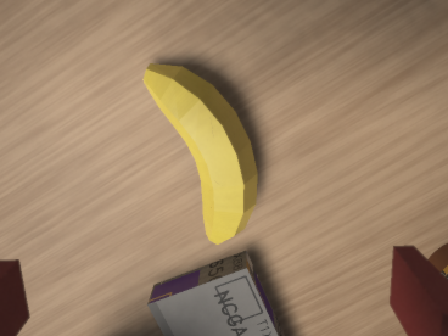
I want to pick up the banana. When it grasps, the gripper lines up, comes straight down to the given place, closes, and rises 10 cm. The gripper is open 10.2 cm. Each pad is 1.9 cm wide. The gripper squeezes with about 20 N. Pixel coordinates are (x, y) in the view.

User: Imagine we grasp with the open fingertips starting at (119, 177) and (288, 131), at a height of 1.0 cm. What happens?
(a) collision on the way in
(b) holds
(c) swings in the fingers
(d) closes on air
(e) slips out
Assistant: b
